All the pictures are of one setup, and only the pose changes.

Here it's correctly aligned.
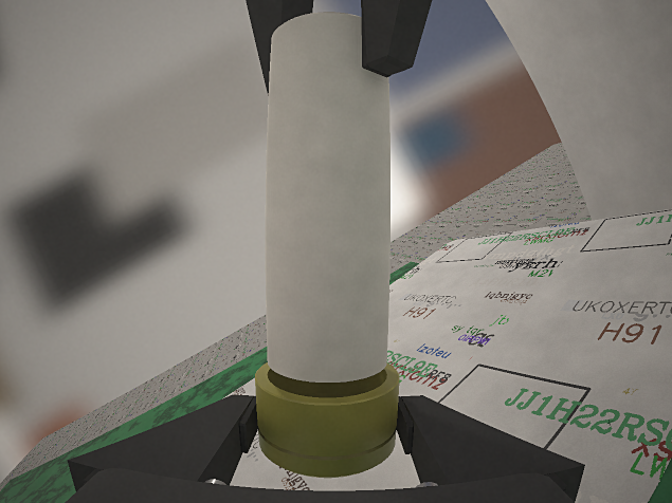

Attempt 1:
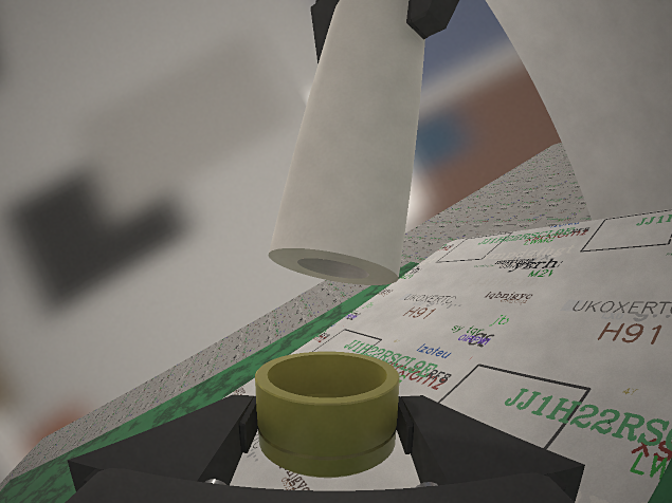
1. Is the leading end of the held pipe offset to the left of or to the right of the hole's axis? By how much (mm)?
1.5 mm right
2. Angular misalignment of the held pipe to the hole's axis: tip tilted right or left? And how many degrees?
10° left
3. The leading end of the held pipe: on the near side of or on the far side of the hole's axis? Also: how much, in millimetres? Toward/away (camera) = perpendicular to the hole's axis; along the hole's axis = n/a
6.4 mm to the near side
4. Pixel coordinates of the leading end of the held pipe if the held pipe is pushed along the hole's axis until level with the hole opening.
(332, 381)
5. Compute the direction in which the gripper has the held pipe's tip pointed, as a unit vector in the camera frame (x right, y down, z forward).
[-0.18, 0.95, -0.25]

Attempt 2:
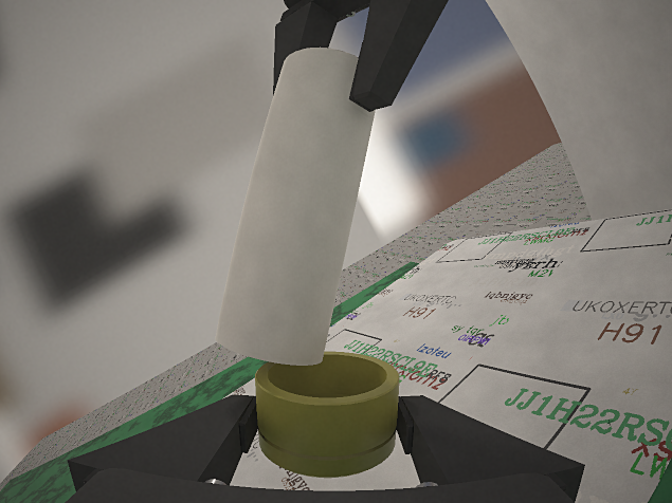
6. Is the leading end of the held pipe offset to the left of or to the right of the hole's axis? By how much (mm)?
17.9 mm left
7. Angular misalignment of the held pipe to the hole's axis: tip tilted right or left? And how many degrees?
12° left
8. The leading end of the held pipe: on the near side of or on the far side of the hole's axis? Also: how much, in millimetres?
11.5 mm to the far side
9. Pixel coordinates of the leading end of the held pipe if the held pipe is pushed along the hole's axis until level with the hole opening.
(269, 360)
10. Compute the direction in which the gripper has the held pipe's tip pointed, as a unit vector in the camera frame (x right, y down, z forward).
[-0.21, 0.98, -0.06]

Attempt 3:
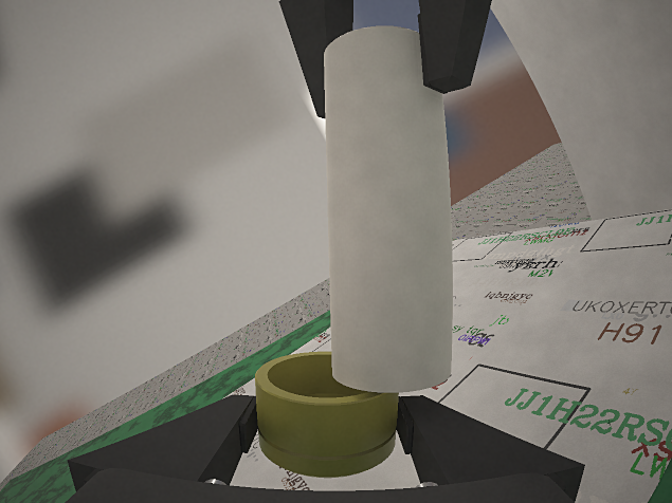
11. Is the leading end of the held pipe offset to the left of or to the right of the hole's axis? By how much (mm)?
19.0 mm right
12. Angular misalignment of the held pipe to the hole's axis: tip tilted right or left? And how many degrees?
2° right
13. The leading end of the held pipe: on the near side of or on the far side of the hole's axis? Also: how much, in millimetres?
0.2 mm to the near side
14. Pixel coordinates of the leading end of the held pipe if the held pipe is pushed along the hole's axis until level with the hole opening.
(391, 374)
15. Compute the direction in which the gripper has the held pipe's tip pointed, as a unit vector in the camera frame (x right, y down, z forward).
[0.03, 1.00, 0.02]

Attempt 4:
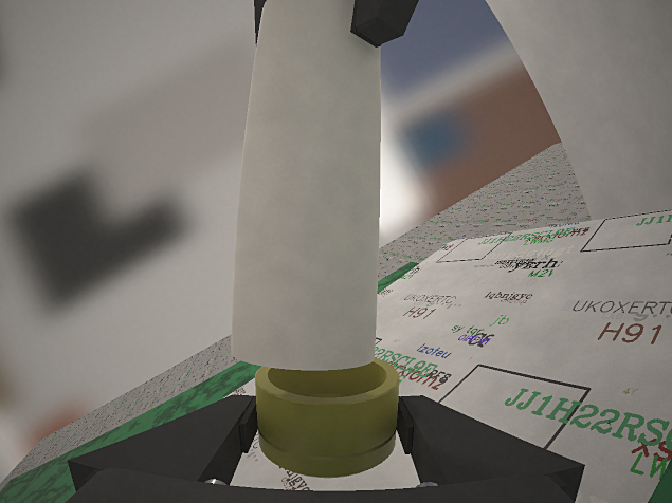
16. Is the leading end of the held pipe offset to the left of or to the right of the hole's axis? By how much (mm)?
6.5 mm left
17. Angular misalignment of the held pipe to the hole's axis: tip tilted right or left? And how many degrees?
2° left
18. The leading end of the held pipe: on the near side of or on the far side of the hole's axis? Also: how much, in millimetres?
17.5 mm to the near side
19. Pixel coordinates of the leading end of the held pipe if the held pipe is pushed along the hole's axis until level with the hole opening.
(303, 397)
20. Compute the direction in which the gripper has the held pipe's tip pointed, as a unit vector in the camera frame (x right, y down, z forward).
[-0.04, 1.00, -0.08]
